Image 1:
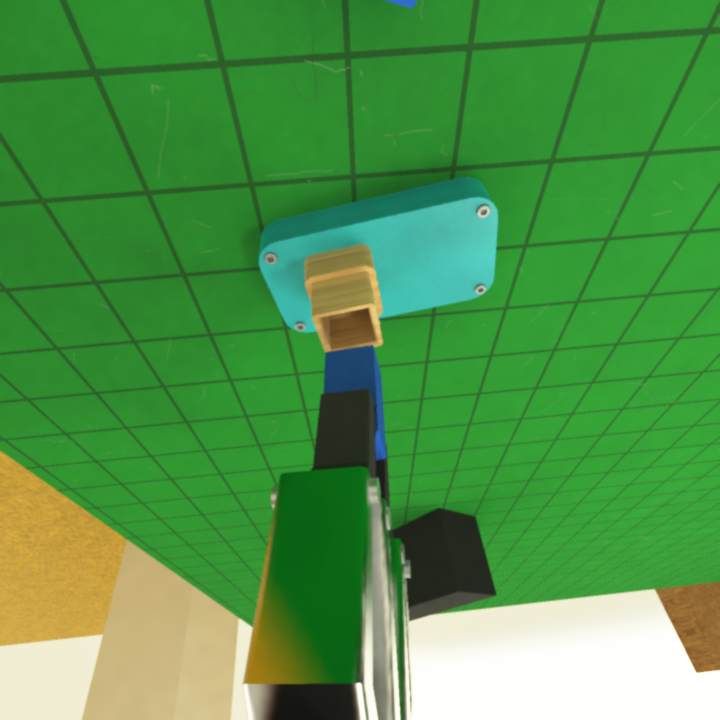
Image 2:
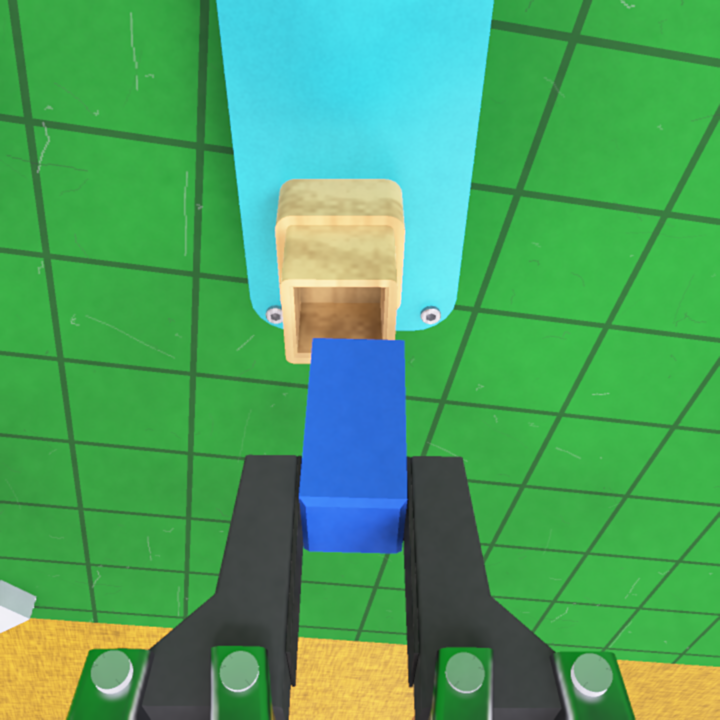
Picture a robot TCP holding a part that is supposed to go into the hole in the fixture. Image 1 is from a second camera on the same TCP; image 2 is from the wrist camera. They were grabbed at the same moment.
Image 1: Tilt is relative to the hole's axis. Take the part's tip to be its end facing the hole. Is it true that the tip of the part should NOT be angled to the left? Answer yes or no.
no
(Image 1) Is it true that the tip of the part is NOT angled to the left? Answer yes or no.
yes
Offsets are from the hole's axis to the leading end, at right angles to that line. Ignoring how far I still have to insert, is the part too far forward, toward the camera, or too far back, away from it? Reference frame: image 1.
It's too far back.
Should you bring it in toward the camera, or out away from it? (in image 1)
In toward the camera
